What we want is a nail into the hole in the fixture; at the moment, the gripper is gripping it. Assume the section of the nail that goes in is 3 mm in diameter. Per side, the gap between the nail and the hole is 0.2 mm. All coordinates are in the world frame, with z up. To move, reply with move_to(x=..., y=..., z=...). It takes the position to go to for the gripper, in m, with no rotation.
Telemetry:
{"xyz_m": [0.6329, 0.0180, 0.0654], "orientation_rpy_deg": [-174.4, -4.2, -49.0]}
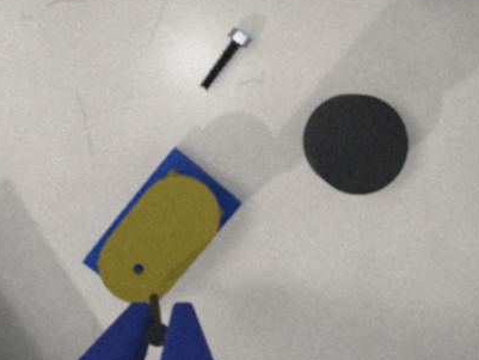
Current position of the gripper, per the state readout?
[0.6329, 0.0180, 0.0654]
